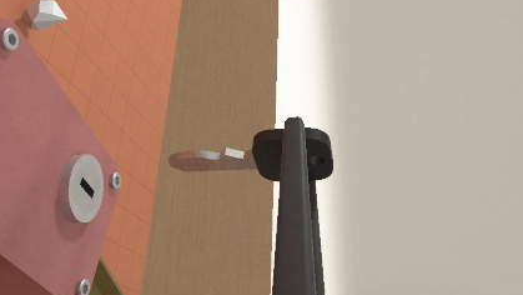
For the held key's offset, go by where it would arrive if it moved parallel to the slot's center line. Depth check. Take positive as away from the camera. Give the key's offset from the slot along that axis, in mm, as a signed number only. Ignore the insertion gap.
-5.4

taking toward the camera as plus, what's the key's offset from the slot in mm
+5.4 mm

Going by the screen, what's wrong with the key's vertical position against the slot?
It's high
